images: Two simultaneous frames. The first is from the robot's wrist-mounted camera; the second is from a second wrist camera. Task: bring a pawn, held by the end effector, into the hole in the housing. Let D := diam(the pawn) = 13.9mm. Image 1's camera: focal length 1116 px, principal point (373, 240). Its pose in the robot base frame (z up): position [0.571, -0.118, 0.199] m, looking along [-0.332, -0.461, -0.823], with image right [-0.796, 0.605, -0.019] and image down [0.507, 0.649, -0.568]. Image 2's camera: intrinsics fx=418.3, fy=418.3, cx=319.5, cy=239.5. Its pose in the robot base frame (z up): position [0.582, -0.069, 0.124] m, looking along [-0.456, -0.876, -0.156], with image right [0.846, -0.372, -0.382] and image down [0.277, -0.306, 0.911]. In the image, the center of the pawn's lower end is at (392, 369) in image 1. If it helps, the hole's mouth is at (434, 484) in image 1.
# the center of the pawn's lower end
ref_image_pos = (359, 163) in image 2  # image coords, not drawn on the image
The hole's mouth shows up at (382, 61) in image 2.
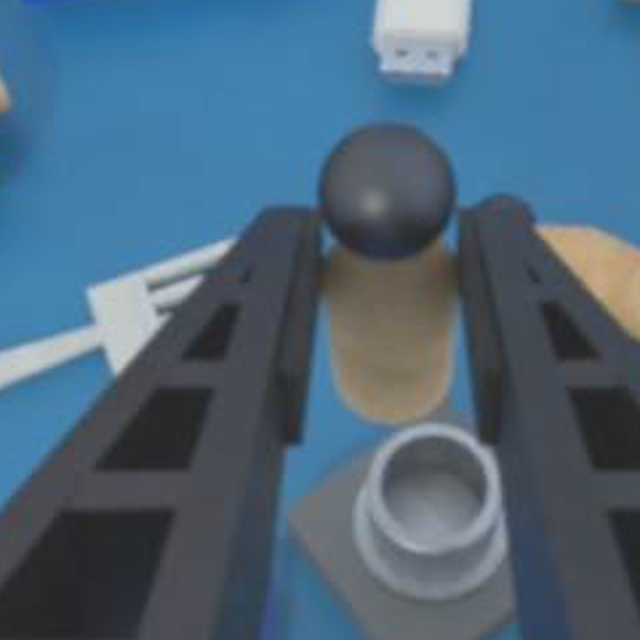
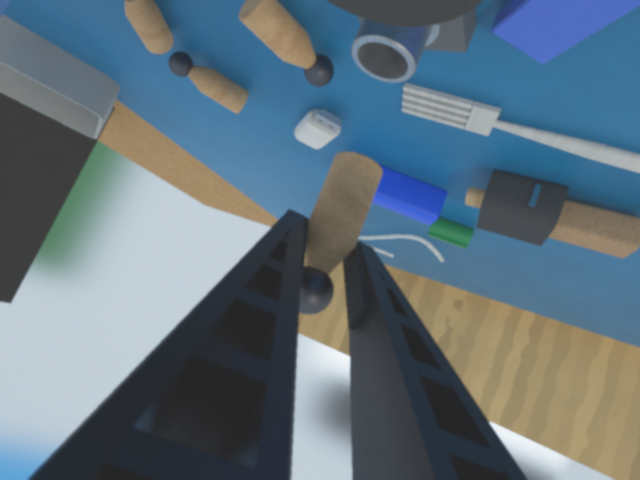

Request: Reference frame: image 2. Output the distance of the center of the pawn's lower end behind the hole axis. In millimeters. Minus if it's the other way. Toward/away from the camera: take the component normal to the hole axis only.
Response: 3.4

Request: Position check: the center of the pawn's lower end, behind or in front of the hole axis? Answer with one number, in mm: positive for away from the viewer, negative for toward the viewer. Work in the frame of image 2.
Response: 3.4

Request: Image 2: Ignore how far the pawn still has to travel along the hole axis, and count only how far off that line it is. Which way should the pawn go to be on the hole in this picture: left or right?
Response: left

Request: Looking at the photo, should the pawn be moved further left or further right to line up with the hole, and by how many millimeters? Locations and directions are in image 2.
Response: Further left, 5.1 mm

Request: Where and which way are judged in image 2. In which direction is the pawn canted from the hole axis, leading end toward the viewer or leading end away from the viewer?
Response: Away

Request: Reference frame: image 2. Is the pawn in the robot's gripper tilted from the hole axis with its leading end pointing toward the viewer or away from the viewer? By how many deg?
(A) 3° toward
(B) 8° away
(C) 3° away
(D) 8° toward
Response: C
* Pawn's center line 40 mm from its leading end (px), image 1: (386, 171)
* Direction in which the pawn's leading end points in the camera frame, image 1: [0.03, 0.53, 0.85]
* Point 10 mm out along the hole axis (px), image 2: (369, 92)
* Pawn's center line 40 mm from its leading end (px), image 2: (304, 302)
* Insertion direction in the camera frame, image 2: [0.38, -0.91, 0.16]
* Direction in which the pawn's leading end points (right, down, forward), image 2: [0.36, -0.91, 0.20]
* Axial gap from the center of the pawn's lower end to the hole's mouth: 28.4 mm
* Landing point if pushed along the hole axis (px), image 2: (396, 75)
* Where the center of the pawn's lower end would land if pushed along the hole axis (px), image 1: (393, 467)
